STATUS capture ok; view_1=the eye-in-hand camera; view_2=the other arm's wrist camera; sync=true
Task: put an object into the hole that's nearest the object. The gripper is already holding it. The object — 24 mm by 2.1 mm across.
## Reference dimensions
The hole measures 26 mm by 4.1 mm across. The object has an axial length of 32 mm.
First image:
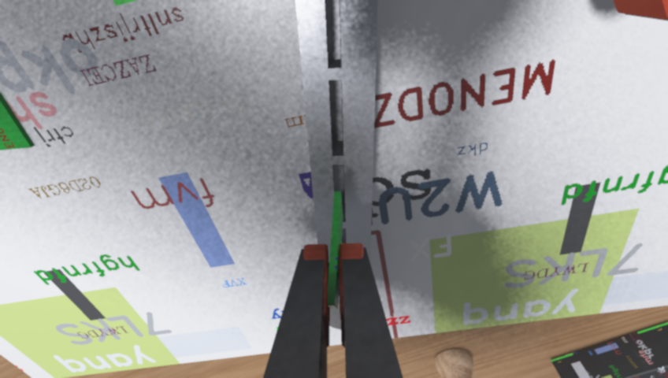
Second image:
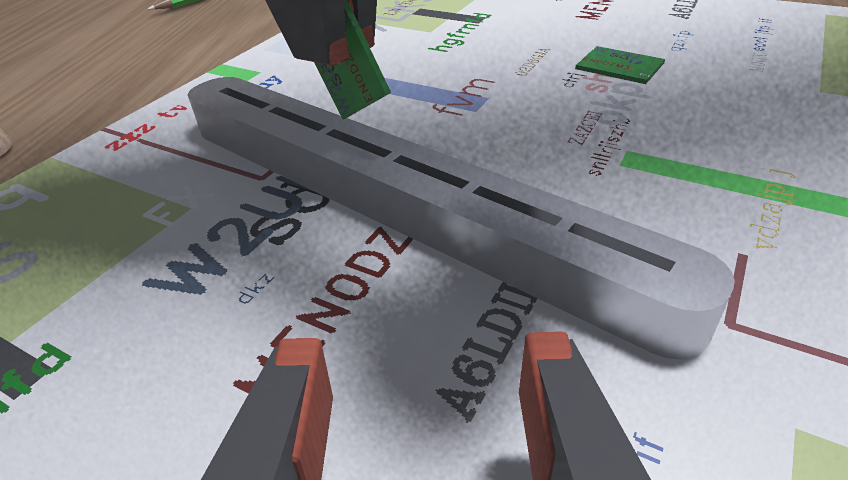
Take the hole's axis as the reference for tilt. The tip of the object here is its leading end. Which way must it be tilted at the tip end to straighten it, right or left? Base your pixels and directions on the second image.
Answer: left
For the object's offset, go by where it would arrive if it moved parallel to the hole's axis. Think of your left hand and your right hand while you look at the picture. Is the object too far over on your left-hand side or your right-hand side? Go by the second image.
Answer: It's too far over on the right-hand side.
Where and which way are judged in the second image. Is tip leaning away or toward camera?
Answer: toward
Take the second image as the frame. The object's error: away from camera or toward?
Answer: Toward the camera.
